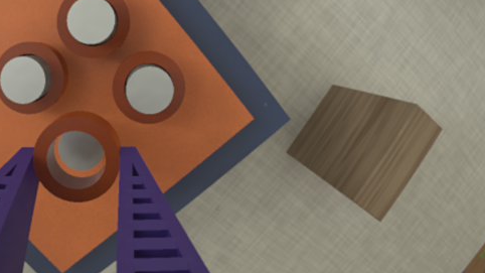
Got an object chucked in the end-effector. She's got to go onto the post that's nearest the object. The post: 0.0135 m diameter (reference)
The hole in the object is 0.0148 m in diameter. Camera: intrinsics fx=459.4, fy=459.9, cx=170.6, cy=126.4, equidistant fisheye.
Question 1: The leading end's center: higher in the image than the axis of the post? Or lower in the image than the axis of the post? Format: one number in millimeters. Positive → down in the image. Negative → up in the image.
-1
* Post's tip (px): (81, 148)
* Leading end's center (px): (81, 150)
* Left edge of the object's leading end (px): (41, 151)
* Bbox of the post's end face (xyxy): [58, 125, 104, 170]
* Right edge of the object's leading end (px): (121, 150)
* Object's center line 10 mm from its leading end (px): (76, 159)
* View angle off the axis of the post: 14 degrees
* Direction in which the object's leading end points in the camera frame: [-0.08, -0.17, 0.98]
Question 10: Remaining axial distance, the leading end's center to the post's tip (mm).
Hard to tell from nearly end-on: probably 0 to 11 mm. A side view would help.
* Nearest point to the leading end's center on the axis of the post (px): (77, 155)
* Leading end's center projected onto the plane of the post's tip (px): (84, 144)
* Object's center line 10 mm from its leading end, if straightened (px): (76, 160)
